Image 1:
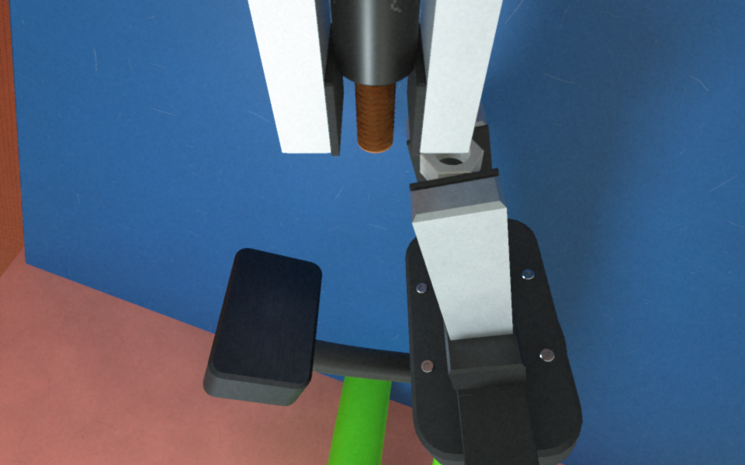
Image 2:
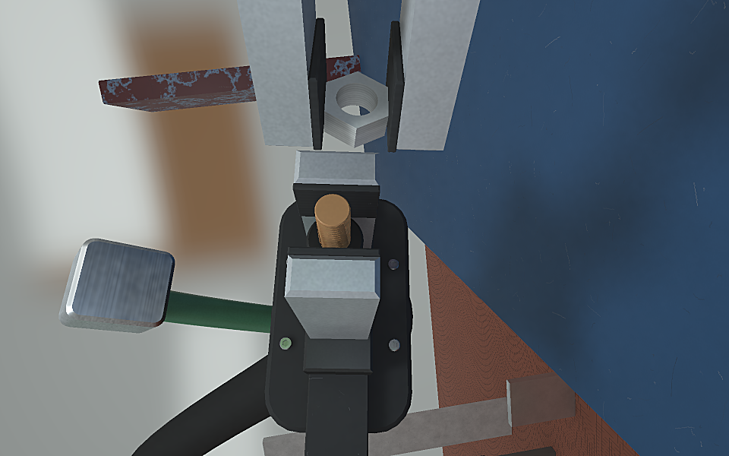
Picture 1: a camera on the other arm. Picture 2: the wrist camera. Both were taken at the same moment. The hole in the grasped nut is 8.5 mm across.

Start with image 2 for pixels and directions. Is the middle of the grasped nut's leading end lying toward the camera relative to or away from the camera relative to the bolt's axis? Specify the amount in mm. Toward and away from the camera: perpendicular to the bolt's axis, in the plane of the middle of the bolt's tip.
away, 17.7 mm

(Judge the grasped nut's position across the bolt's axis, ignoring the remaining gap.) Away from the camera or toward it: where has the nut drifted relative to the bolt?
Away from it

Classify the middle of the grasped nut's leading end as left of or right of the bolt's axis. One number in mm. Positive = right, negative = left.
5.2

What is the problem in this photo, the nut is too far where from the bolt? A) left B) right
B

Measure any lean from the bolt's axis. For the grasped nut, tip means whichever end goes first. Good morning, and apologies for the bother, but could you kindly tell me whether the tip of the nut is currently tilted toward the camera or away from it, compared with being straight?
Toward

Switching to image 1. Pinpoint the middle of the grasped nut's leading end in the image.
[452, 151]

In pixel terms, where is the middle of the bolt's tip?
[375, 141]

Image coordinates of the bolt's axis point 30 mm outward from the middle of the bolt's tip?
[375, 225]

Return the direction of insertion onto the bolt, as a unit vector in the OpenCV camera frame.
[0.00, -0.60, -0.80]

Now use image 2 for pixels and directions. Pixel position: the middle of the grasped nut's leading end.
[354, 120]

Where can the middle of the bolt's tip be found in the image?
[332, 209]

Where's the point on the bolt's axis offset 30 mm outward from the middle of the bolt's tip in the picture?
[325, 129]

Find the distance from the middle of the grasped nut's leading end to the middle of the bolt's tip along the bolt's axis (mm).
7.0 mm

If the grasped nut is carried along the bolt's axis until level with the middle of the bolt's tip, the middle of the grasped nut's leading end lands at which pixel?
[354, 138]

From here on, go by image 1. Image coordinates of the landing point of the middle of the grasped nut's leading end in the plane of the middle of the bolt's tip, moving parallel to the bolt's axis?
[456, 128]
